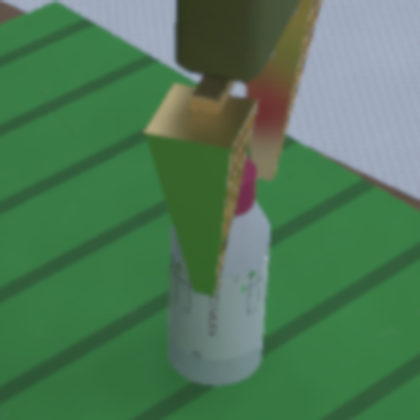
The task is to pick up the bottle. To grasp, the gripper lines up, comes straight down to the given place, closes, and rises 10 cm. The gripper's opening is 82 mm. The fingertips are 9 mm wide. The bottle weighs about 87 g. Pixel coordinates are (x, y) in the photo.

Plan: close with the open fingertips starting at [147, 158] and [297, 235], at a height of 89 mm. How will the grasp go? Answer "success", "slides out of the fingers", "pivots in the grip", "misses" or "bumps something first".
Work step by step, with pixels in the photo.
Way in: clear.
The fingers overlap it by 14 mm from their tips.
Width at the pads: 27 mm
Once gripped, the pads press on it head-on.
Weight: about 87 g
Center of mass: [218, 276], 1 mm horizontally from the middle of where it's gripped
The pads can hold that.
Answer: success
